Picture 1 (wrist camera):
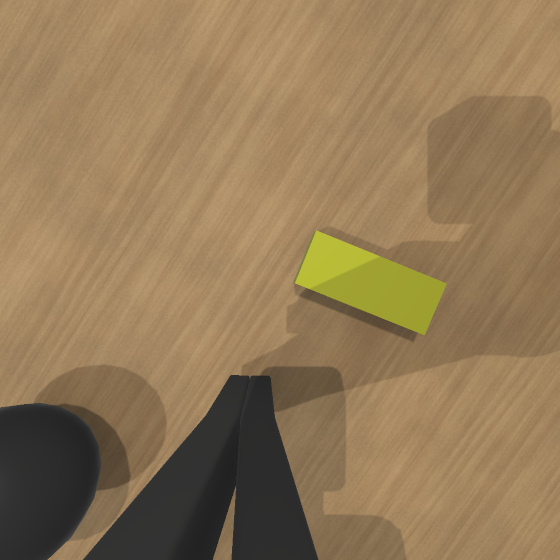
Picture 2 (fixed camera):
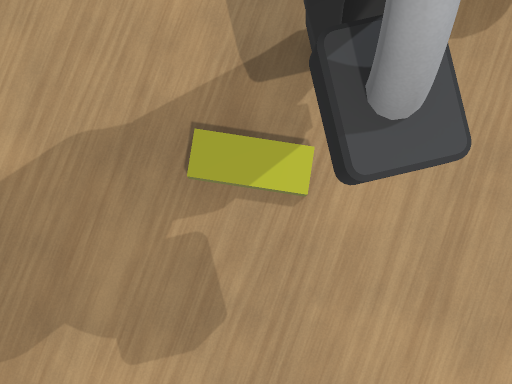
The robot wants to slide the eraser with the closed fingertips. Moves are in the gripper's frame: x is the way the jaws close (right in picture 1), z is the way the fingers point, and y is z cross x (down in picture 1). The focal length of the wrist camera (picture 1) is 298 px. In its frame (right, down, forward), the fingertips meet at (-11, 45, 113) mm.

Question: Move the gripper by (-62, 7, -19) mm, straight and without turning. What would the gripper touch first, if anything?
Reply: The ball
